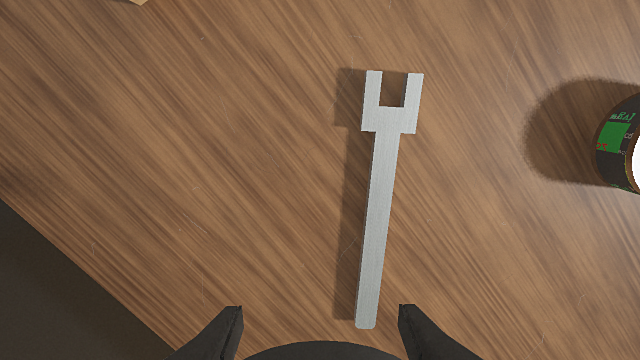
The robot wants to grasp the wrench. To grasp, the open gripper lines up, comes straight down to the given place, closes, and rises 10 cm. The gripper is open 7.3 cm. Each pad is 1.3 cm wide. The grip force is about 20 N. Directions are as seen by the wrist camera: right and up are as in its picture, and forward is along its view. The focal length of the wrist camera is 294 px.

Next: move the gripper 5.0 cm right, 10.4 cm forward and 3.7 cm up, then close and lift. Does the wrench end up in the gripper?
No

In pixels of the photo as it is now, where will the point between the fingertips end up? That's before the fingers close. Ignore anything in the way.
[381, 213]
